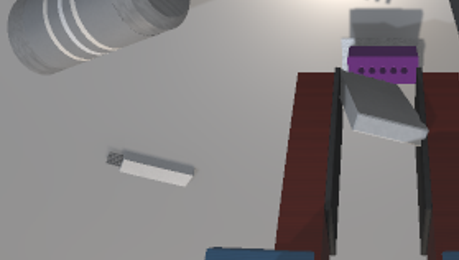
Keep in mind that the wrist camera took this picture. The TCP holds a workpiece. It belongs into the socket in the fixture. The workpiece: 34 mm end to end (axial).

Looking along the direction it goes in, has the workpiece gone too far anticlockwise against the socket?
No
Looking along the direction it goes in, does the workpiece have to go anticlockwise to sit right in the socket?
Yes
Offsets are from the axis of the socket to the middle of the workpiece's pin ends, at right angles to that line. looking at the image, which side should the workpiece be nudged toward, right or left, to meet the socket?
right
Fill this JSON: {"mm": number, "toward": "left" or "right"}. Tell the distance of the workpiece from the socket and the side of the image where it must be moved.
{"mm": 4.9, "toward": "right"}
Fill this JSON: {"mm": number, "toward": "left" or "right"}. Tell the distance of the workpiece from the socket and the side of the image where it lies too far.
{"mm": 4.9, "toward": "left"}
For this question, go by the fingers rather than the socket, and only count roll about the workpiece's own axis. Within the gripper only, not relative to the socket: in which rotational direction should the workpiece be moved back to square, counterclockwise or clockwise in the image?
Counterclockwise
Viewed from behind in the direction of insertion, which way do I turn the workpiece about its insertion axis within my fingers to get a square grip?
Anticlockwise
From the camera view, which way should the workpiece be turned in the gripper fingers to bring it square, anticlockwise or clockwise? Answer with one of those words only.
anticlockwise
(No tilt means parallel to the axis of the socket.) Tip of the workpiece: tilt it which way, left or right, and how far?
10.5° to the right
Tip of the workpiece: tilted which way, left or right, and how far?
10.5° to the left
